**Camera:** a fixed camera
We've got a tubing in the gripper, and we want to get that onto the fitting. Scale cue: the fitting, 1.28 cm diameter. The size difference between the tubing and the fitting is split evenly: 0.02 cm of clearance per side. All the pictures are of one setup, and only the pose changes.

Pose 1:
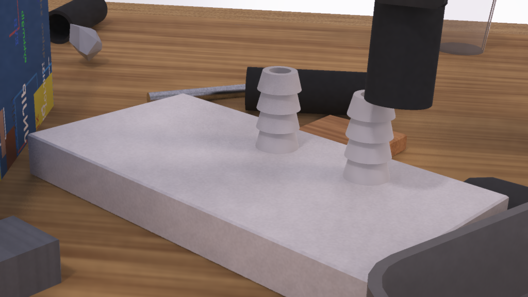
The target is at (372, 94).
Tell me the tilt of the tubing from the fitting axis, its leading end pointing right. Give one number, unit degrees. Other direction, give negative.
-2
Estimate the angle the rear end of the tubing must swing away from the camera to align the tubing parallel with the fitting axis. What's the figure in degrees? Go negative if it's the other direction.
-6
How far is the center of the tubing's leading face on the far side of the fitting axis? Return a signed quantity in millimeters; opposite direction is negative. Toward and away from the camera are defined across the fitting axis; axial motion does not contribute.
-12.6
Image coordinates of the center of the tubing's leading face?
(397, 102)

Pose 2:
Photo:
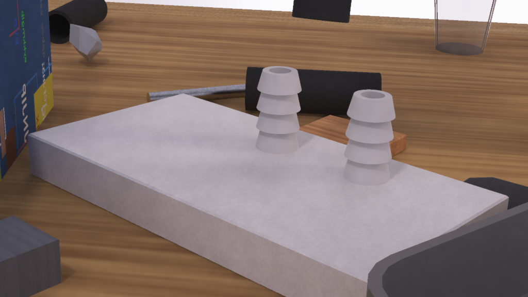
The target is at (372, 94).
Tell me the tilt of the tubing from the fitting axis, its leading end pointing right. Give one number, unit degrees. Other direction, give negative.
-3
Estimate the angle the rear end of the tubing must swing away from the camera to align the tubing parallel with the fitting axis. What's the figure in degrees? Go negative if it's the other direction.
-11
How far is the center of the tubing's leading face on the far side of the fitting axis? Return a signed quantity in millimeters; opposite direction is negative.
28.6
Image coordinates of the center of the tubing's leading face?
(320, 19)

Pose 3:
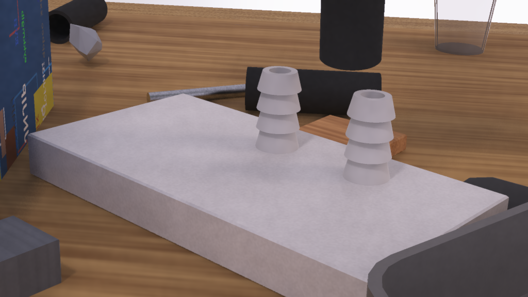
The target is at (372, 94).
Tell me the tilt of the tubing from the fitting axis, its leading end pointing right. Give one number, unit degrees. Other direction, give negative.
1
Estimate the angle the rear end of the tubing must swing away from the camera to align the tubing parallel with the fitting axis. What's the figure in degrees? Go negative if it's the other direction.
8
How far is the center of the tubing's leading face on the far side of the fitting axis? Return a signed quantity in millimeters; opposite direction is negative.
9.1
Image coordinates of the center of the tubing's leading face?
(350, 58)

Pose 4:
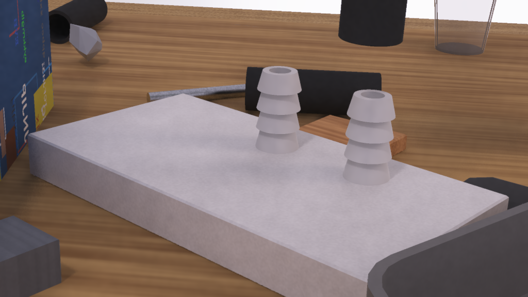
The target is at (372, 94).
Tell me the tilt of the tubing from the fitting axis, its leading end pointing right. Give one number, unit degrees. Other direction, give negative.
-1
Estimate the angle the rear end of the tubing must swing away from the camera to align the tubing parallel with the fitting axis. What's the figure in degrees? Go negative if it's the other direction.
1
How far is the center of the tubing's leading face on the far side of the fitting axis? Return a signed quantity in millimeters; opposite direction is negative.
2.8
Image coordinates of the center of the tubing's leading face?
(370, 38)

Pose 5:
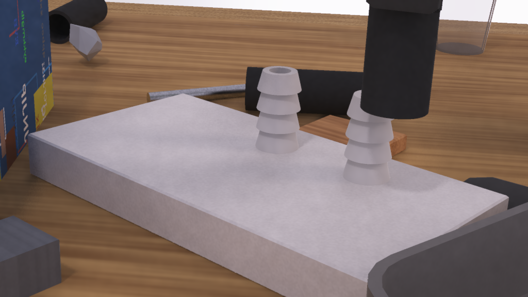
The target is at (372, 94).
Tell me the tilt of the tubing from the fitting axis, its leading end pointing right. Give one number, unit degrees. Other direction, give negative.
-1
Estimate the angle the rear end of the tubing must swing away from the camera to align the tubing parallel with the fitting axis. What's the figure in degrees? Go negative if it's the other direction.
-2
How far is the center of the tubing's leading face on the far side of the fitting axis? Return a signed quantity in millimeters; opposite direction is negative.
-13.3
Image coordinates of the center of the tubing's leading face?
(393, 110)

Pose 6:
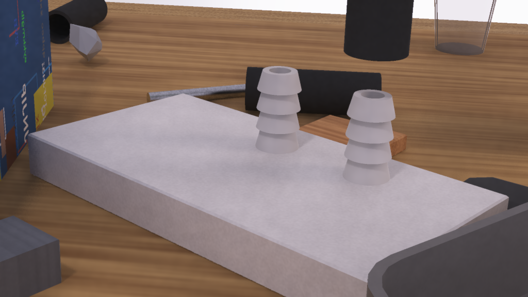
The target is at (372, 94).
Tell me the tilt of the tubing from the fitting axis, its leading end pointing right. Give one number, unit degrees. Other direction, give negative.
0
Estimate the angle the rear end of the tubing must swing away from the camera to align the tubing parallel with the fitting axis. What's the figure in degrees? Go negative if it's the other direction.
0
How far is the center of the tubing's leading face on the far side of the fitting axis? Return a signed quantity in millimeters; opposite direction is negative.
0.0
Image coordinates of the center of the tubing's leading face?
(375, 53)

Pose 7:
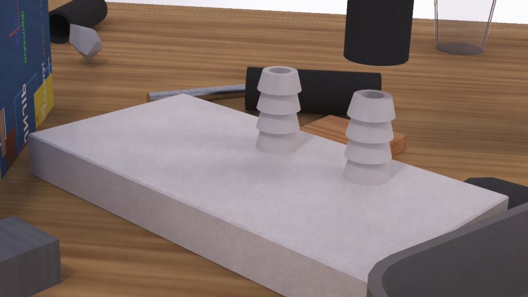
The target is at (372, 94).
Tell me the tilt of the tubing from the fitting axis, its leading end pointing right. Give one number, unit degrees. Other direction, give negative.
0
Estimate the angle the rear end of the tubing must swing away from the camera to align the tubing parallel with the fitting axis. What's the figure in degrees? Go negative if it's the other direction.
0
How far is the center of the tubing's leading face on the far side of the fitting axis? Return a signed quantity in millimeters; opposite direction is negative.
0.0
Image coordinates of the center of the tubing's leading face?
(375, 58)

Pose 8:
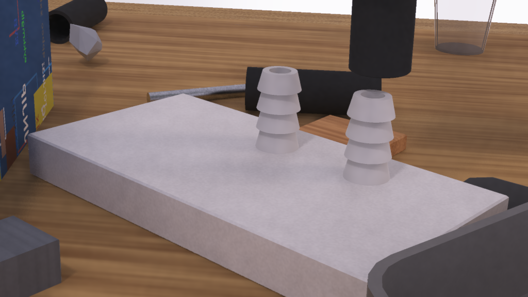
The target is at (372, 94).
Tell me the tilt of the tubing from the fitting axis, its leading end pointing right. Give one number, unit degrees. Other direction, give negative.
1
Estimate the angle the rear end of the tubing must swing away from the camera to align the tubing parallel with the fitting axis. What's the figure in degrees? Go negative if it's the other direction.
2
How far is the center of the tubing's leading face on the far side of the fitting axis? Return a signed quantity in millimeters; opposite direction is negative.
7.8
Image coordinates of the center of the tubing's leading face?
(379, 69)
